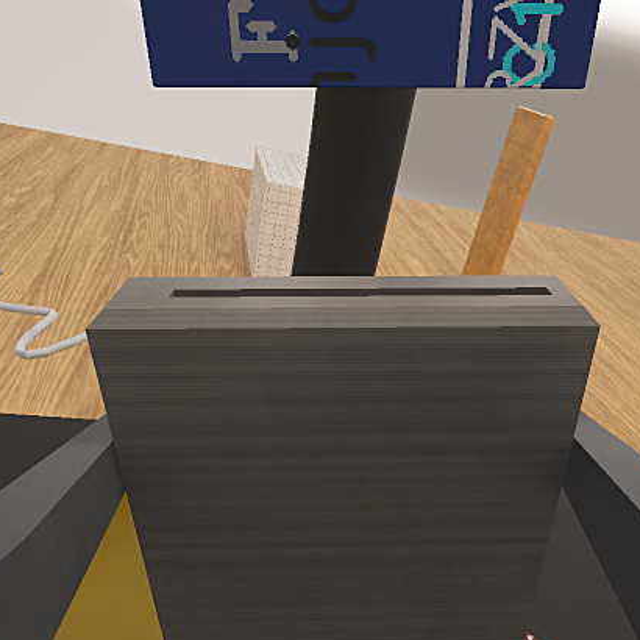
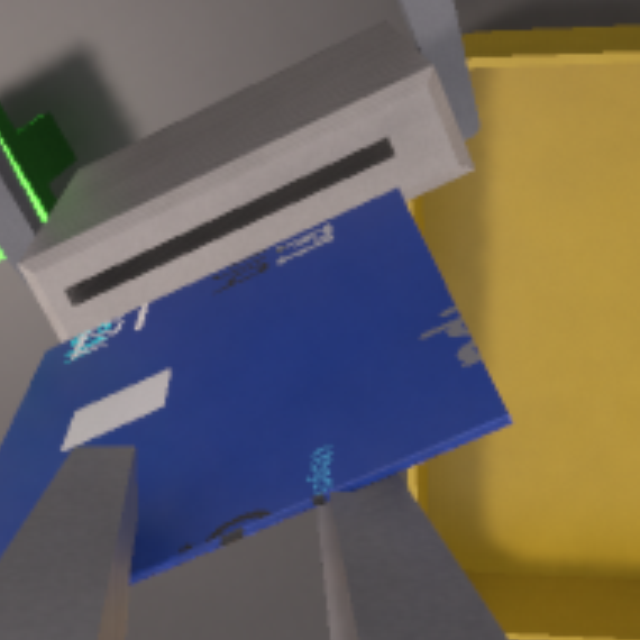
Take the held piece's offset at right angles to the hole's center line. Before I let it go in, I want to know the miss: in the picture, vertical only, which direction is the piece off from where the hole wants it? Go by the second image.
Down
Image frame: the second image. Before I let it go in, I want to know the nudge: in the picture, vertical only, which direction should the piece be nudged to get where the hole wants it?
Up
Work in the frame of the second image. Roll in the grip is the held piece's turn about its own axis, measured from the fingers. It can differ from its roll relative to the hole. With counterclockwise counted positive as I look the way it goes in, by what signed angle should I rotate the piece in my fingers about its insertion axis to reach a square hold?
-26°
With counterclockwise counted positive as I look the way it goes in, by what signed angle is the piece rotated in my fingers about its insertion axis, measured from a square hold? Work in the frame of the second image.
26°
